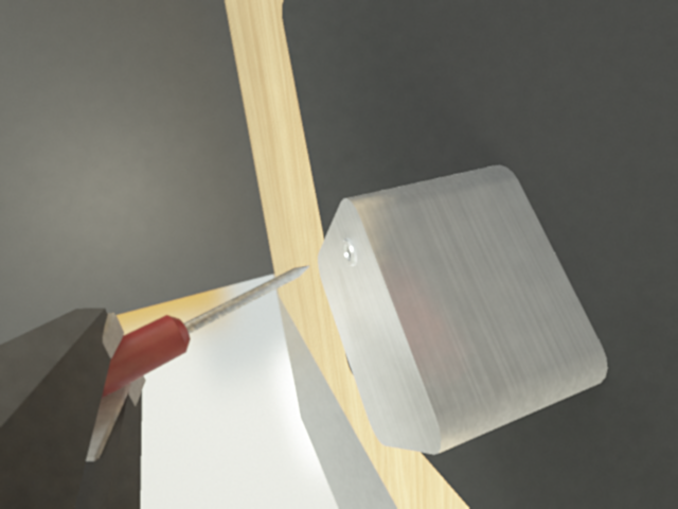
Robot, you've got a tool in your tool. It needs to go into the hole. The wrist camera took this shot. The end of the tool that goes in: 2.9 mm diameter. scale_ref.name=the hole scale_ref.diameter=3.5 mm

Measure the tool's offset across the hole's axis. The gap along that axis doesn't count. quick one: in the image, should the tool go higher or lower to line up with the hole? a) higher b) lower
a
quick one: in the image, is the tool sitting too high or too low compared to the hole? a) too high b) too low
b
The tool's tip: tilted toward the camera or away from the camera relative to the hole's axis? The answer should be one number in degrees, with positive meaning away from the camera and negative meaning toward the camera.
17
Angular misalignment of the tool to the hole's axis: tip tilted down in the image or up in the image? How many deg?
Up, 11°
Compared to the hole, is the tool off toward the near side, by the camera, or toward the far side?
Toward the far side, 11.3 mm.
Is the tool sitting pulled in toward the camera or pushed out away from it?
Pushed out away from the camera, 11.3 mm.
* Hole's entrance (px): (347, 252)
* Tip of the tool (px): (309, 266)
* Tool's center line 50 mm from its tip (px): (128, 358)
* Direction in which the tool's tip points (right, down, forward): [0.74, -0.38, 0.55]
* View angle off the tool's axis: 61°
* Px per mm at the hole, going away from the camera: 1.2
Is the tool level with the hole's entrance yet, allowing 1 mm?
No
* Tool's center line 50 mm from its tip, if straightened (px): (116, 316)
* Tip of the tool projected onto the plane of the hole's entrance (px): (336, 258)
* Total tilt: 20°
